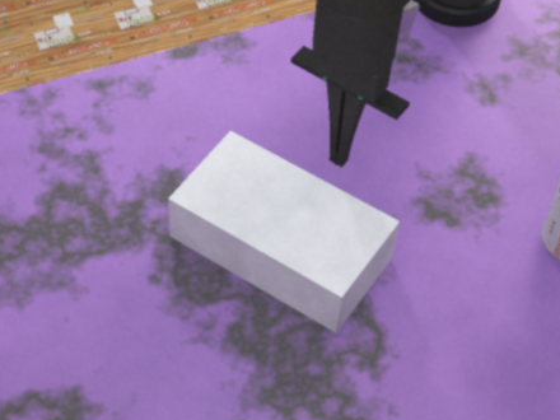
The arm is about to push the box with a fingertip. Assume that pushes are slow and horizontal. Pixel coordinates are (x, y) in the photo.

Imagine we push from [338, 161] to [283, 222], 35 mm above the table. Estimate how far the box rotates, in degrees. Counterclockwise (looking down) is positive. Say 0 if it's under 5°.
0
